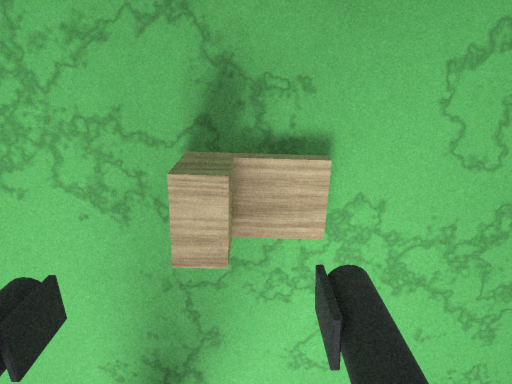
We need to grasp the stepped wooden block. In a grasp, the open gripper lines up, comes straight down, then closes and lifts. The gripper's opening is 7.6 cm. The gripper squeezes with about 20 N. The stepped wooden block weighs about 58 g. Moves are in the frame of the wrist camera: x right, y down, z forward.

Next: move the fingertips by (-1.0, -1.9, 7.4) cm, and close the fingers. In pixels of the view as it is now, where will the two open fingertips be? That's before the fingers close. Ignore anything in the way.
(121, 217) and (270, 211)

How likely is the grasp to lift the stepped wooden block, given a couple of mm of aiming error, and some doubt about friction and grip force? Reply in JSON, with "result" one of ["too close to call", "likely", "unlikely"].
{"result": "likely"}
